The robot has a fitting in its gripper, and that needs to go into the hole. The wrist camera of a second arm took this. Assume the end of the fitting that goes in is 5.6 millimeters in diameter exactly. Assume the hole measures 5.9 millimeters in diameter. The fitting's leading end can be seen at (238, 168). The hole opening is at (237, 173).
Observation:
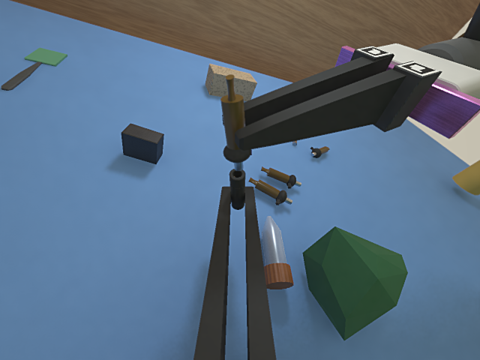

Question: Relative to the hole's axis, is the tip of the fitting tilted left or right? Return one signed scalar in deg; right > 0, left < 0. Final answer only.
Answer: 4
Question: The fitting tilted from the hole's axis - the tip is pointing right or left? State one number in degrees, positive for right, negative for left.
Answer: 4
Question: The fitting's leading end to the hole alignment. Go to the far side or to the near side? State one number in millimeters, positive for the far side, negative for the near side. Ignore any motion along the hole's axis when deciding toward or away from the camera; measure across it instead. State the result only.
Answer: 0.6
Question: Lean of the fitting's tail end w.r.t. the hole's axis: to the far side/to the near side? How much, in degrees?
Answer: 8 deg to the far side
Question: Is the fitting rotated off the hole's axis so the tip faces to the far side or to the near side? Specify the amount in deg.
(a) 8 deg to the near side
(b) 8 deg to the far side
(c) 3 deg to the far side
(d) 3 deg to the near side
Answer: a
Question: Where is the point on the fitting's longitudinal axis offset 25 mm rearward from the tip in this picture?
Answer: (235, 132)
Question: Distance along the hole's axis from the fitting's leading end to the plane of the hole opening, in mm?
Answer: 6.0 mm
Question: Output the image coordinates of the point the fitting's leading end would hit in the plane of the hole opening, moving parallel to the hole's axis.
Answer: (239, 174)
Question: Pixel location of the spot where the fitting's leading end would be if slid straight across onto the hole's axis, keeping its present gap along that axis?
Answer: (237, 167)
